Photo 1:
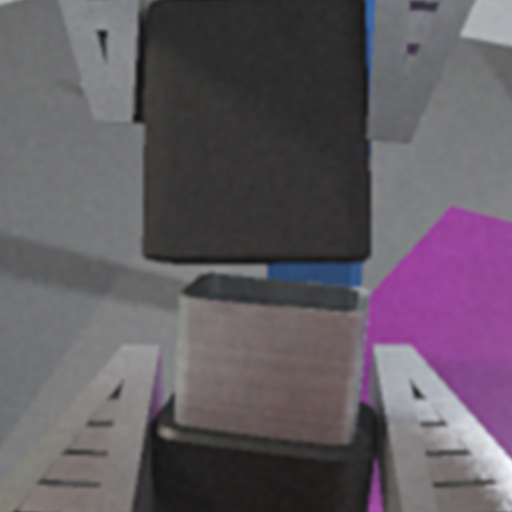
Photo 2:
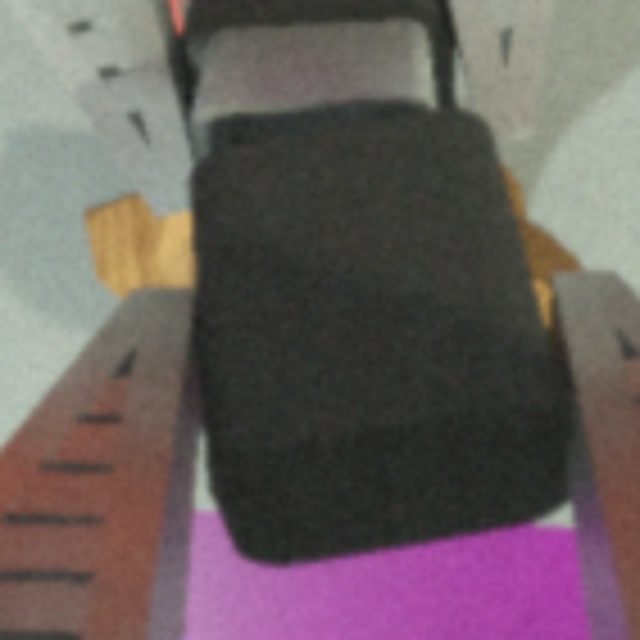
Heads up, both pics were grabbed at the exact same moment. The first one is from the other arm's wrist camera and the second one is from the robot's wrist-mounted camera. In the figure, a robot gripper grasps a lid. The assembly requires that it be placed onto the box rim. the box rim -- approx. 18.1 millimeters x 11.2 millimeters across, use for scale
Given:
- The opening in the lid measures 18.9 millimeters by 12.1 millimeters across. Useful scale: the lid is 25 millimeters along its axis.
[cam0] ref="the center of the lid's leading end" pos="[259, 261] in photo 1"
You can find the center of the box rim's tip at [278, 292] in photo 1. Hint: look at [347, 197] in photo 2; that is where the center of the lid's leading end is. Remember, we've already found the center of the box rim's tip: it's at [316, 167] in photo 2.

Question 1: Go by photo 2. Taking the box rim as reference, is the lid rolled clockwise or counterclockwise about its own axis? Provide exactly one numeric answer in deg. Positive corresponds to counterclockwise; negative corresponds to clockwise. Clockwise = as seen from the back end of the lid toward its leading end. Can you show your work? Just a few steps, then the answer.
Across its leading end, its midline runs from [200, 223] to [495, 170]
Matched to the box rim, that would run from [198, 214] to [495, 179]
So it's rolled about 5° counterclockwise
Answer: 5
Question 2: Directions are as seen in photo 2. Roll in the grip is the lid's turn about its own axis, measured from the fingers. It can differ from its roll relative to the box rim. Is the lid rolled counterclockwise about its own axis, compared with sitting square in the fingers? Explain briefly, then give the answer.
Across its leading end, its midline runs from [200, 223] to [495, 170]
Square in the fingers, that would run from [198, 213] to [495, 180]
So it's rolled about 6° counterclockwise
Answer: yes
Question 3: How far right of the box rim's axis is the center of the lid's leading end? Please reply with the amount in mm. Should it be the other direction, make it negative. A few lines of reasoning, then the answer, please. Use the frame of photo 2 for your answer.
Leading end at [347, 197], box rim at [316, 167]
Gap along the axis ≈ 2.7 mm
Pushed straight on, it lands at [347, 177]
Its miss has a component of 31.3 px right
Scale that way ≈ 13.36 px/mm
Offset = 31.3 / 13.36 = 2.3 mm
Answer: 2.3
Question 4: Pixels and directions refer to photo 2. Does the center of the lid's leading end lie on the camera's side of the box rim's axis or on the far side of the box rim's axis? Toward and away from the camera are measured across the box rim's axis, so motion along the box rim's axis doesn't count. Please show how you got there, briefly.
Photo 2: leading end at [347, 197], box rim at [316, 167]
Photo 1: leading end at [259, 261], box rim at [278, 292]
Let g be the gap along the axis, d the offset away from photo 2's camera, and s the offset to the right in photo 2
s ≈ 2.3 mm
In photo 2 it looks 2.1 mm out along the axis: 0.53 g + 0.85 d - 0.02 s = 2.1
In photo 1 it looks 2.9 mm out along the axis: 0.97 g + 0.24 d + 0.05 s = 2.9
Solving: g = 2.7 mm, d = 0.9 mm
Answer: far side
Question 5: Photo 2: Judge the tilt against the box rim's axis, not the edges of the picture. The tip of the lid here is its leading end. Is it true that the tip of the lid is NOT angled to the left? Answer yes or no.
no
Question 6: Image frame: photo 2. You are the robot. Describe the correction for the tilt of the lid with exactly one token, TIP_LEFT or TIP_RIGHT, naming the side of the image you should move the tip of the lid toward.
TIP_RIGHT
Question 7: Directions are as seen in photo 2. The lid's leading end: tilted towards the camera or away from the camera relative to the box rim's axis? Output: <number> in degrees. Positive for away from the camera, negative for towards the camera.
-14
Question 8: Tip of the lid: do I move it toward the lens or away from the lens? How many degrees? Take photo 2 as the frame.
Away from the lens, 14°
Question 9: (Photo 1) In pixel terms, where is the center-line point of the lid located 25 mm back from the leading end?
[258, 21]
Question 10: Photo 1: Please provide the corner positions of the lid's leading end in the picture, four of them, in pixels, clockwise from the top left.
[134, 257], [375, 256], [364, 264], [164, 265]
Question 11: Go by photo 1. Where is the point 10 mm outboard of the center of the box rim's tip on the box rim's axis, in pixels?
[285, 191]
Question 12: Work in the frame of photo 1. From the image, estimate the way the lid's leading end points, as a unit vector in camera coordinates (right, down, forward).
[0.00, 1.00, -0.08]
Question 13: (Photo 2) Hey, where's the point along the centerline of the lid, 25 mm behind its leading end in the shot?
[396, 487]
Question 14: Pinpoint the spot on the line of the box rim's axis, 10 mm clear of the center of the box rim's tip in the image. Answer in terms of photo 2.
[313, 243]
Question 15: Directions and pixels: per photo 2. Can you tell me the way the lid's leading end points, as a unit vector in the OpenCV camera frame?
[-0.12, -0.66, 0.74]
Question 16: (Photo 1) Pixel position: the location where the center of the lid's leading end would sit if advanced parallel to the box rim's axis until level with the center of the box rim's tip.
[257, 287]
